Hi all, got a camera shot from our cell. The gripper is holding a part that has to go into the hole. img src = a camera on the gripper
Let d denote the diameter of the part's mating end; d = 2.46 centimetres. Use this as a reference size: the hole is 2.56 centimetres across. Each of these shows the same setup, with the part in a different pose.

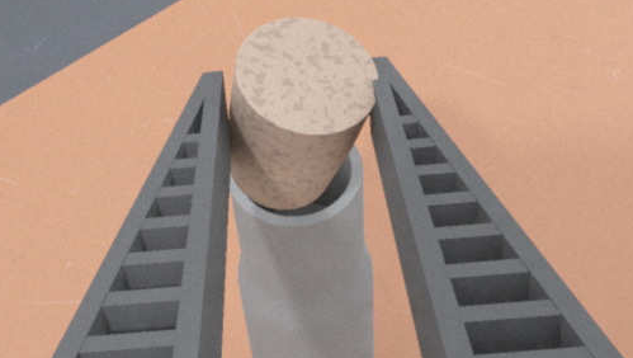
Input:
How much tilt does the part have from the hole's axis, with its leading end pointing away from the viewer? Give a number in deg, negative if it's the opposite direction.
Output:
+7
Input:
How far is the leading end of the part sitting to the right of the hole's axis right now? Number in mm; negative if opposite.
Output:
-3
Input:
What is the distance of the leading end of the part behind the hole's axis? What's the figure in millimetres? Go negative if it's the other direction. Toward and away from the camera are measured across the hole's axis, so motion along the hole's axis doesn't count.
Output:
-13
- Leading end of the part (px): (279, 163)
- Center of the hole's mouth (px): (295, 169)
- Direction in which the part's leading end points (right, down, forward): [-0.15, 0.61, 0.78]

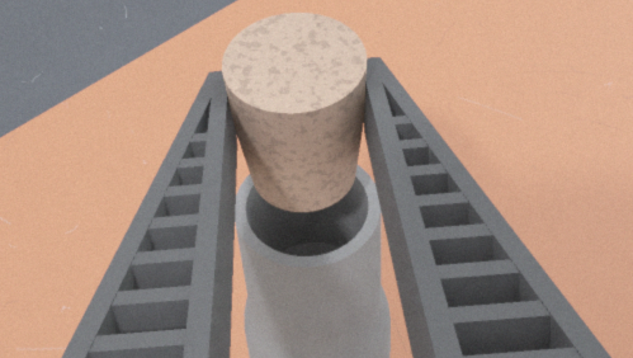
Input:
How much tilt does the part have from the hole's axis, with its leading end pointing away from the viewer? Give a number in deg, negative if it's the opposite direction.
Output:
0
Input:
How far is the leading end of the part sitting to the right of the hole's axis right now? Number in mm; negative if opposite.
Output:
0
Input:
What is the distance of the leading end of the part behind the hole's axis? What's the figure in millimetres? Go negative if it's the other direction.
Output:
0
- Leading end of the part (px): (303, 170)
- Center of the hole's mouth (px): (306, 205)
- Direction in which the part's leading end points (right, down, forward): [0.09, 0.72, 0.68]
